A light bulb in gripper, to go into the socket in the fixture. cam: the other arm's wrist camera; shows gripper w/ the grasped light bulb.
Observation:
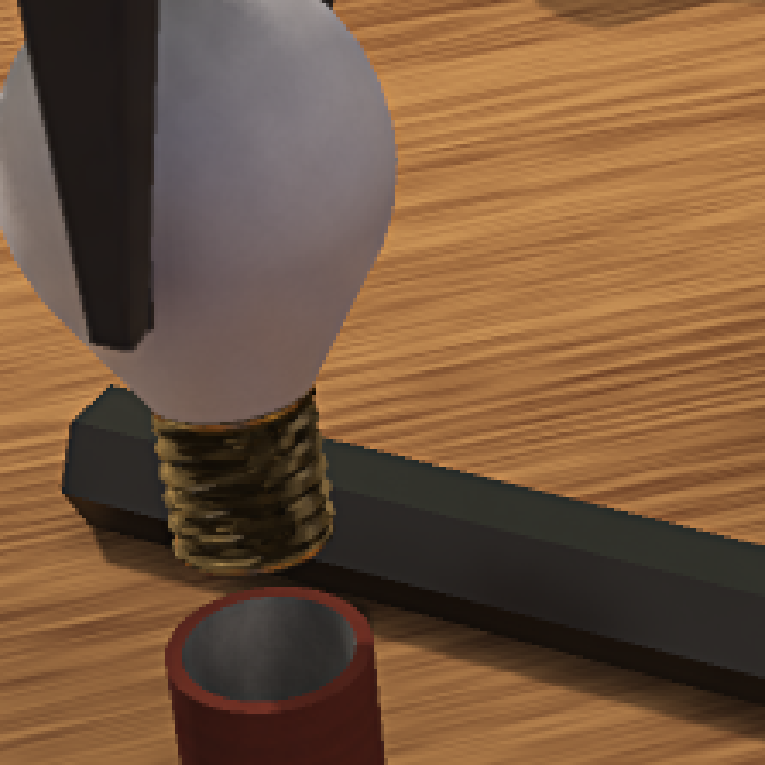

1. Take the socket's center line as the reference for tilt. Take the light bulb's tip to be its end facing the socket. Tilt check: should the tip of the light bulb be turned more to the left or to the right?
left
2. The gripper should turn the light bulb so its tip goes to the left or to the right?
So the tip goes to the left.
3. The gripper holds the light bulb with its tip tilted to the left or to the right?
The tip is tilted to the right.
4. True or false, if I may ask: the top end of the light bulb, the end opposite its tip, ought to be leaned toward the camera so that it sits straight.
True
